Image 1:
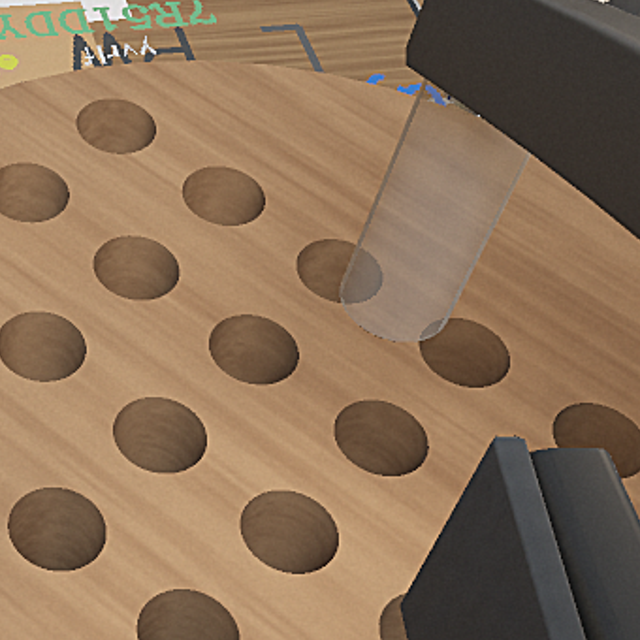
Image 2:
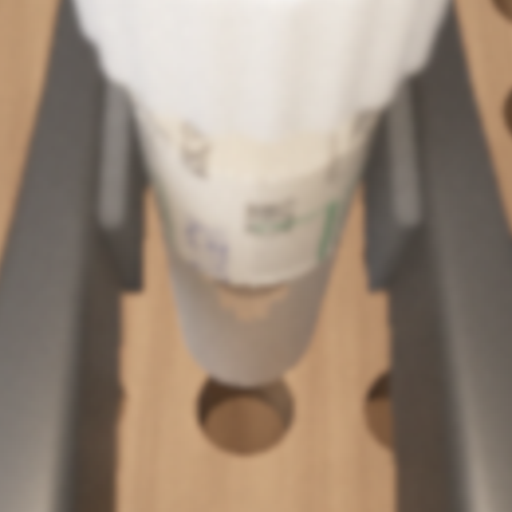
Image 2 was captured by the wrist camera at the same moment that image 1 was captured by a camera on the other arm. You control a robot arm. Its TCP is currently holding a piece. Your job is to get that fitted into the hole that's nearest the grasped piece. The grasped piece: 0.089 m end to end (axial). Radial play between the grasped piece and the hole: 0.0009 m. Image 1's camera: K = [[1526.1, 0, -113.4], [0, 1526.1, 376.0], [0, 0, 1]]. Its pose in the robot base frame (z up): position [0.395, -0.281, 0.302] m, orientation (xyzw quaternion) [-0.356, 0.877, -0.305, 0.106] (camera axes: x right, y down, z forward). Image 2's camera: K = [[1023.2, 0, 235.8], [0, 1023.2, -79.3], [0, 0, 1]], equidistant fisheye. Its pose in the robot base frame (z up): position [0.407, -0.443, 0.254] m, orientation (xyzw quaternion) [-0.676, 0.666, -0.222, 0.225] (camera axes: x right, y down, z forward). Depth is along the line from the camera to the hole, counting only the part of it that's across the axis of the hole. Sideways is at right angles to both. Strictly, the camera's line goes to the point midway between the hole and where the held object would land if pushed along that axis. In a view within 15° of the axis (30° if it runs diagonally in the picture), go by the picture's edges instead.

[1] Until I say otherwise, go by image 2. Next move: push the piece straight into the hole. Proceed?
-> Yes. It's lined up and straight, so slide it straight in.
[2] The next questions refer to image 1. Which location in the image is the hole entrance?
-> [289, 531]
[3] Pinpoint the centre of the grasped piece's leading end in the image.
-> [392, 304]
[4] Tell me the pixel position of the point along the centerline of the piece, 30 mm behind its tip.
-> [458, 159]
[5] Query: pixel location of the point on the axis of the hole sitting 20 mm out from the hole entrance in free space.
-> [317, 469]
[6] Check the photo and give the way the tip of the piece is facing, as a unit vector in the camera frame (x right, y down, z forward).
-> [-0.03, 0.61, 0.79]
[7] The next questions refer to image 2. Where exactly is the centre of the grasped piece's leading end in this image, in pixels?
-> [247, 322]
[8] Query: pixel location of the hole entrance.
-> [245, 408]
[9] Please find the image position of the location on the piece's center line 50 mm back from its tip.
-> [254, 162]
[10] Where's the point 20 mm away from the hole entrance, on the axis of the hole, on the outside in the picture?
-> [246, 388]
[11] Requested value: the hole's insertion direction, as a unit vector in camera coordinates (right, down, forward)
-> [0.00, 0.60, 0.80]
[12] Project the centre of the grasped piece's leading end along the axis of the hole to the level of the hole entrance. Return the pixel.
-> [244, 408]
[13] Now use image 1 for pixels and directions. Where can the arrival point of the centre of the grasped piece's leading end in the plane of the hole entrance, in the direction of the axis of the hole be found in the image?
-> [289, 531]
